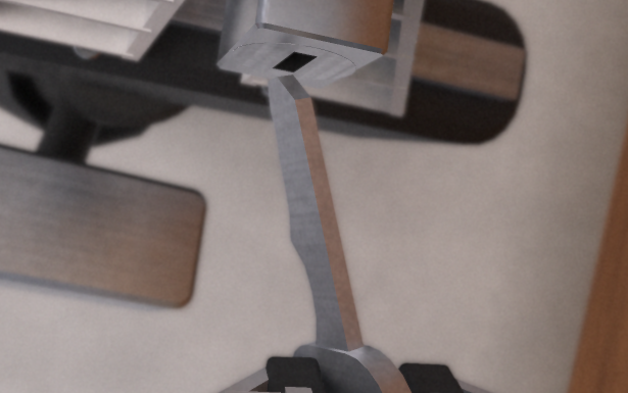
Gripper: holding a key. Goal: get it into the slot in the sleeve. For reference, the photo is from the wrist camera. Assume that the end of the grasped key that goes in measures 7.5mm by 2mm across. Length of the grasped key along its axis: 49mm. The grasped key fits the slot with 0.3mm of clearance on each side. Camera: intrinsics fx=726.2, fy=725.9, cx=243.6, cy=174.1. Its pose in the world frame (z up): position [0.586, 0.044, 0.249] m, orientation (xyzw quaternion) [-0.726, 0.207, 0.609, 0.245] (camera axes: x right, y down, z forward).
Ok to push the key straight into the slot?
Not yet. Swing the key's tail end 20° to the left and 6° toward the viewer, pivoting on its leading end. Turn it 11° anticlockwise, as seen from its tail end. Move the key 1.3 mm to the right. Then slide it straight in.
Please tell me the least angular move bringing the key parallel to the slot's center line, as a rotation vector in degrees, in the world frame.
[-17, 11, 3]
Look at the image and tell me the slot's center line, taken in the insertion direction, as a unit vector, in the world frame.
[0.53, 0.85, -0.05]
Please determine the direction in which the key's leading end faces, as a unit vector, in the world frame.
[0.54, 0.78, 0.31]
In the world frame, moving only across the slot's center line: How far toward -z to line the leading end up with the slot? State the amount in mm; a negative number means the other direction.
1.3
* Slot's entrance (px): [293, 62]
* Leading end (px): [280, 78]
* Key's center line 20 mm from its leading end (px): [318, 259]
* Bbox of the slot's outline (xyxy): [271, 51, 317, 72]
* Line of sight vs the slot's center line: 75°
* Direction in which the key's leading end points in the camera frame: [-0.21, -0.98, 0.01]
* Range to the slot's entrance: 8.0 cm
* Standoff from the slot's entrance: 2.0 mm
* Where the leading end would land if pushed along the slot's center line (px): [282, 60]
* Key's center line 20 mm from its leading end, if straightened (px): [254, 263]
